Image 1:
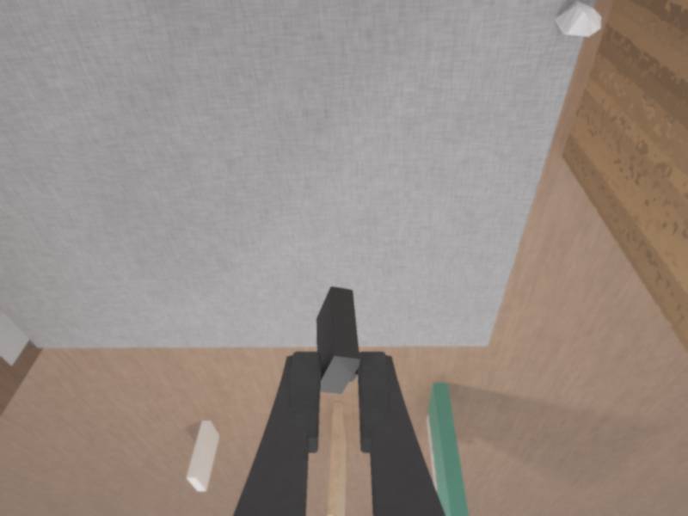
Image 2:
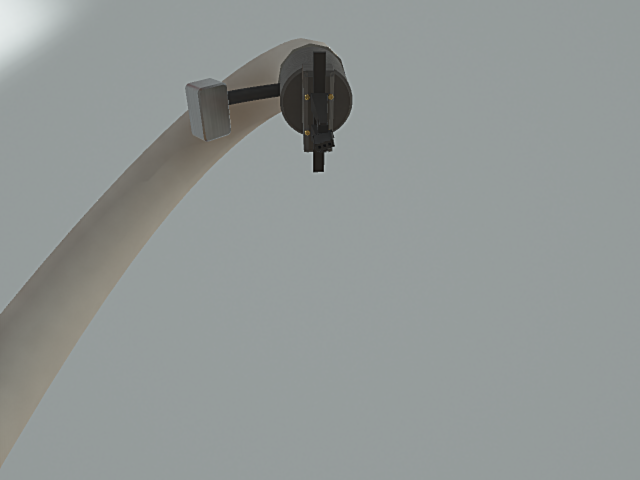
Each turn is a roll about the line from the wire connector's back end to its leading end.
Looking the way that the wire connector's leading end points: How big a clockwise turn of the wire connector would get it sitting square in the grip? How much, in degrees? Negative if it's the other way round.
-17
